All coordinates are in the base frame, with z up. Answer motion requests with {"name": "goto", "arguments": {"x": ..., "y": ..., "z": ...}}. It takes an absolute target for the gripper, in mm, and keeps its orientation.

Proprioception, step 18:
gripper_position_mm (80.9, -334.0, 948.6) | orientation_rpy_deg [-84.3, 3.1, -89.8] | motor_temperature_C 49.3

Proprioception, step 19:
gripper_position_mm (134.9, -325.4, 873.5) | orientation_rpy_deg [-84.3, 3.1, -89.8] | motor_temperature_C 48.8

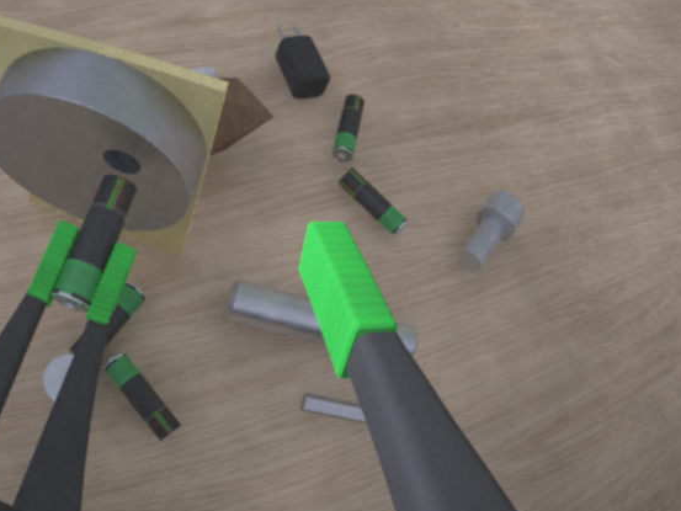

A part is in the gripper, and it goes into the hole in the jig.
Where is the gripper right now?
(134.9, -325.4, 873.5)
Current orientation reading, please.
[-84.3, 3.1, -89.8]
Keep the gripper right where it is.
{"name": "goto", "arguments": {"x": 134.9, "y": -325.4, "z": 873.5}}
